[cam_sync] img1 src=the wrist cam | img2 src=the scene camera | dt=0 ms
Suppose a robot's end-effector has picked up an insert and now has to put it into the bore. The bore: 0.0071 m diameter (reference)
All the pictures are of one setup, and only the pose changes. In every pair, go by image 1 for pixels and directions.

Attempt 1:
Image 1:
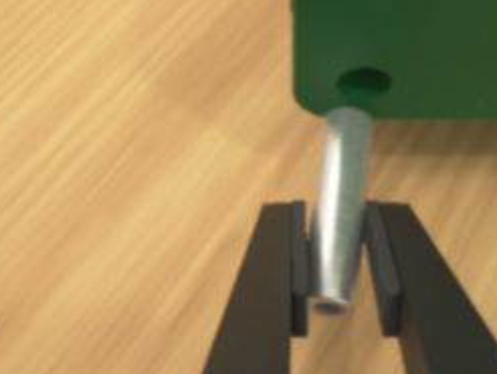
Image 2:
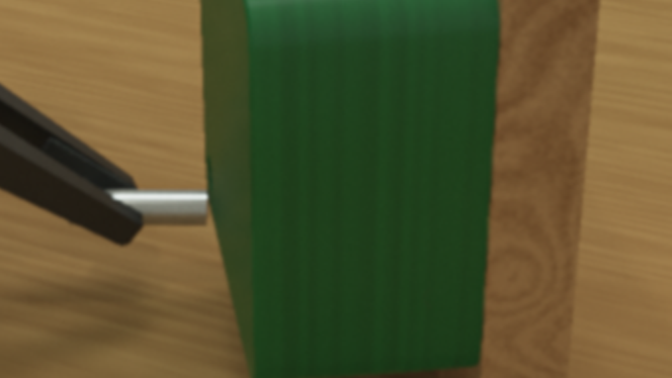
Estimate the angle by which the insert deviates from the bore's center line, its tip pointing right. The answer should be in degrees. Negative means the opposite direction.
8
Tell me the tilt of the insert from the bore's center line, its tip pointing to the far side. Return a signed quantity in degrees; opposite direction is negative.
2
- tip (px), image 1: [348, 121]

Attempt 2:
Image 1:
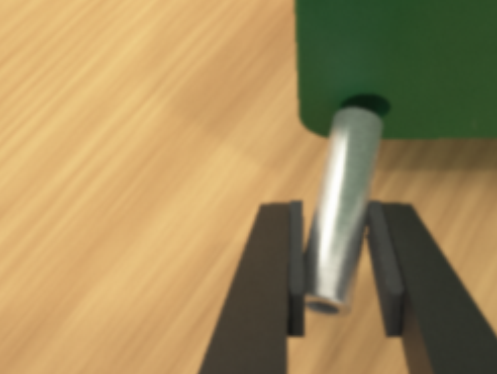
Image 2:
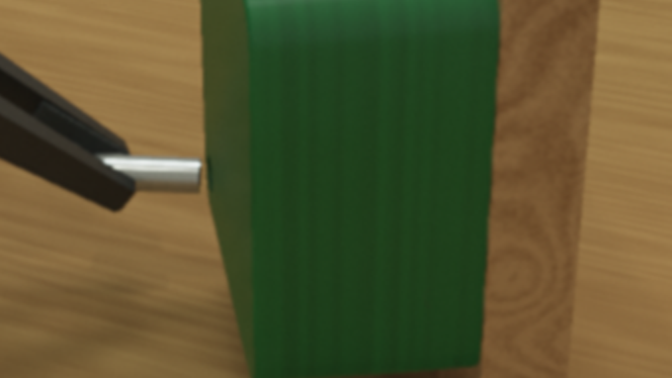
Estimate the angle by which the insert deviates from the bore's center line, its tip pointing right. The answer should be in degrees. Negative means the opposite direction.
12
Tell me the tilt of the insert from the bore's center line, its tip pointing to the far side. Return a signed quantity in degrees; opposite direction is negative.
2
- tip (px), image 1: [358, 122]

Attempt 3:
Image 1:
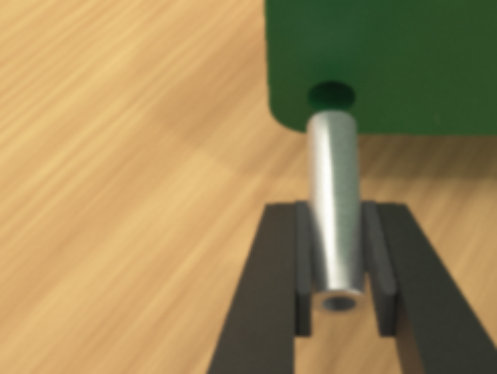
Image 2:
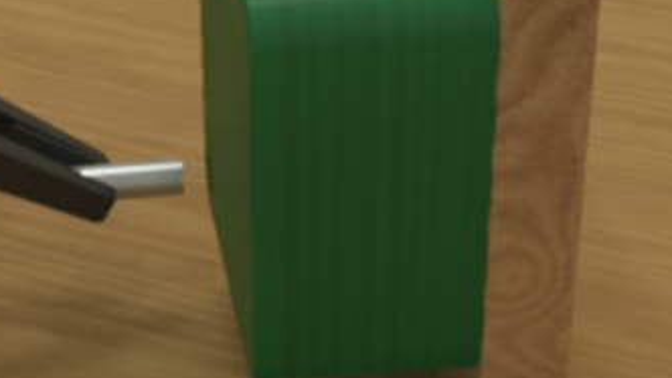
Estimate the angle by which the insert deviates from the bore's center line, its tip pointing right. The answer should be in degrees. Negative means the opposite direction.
0
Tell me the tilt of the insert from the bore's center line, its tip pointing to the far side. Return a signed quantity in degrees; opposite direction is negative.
0
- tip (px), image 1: [331, 126]

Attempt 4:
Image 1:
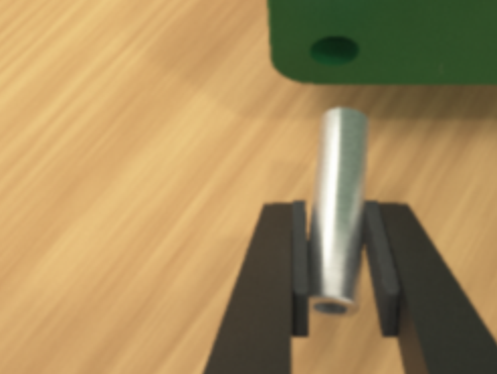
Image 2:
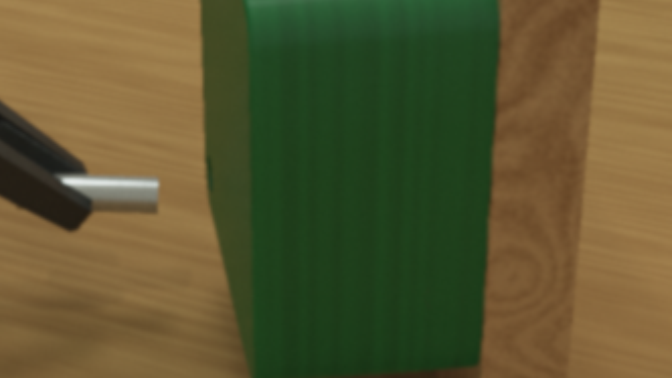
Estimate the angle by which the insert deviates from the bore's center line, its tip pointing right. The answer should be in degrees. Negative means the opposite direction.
6
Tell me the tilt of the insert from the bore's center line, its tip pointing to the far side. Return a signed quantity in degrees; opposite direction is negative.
4
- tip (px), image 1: [344, 122]

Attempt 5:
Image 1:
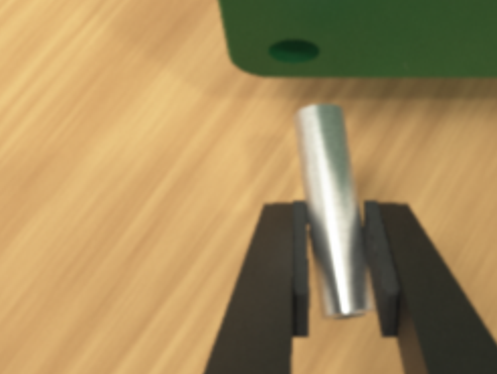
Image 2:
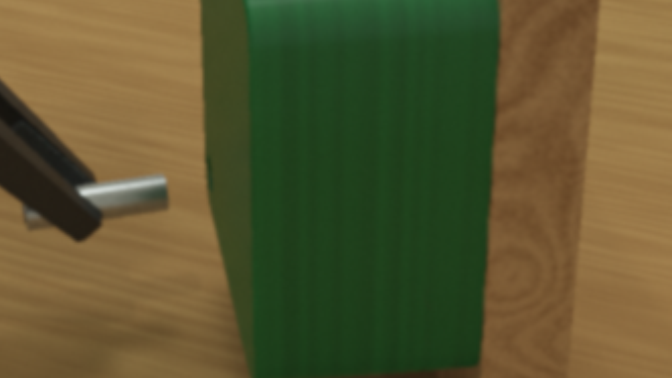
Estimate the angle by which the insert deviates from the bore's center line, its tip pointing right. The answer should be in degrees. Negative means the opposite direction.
-7
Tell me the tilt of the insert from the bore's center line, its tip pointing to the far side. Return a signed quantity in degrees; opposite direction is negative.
0
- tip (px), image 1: [318, 114]
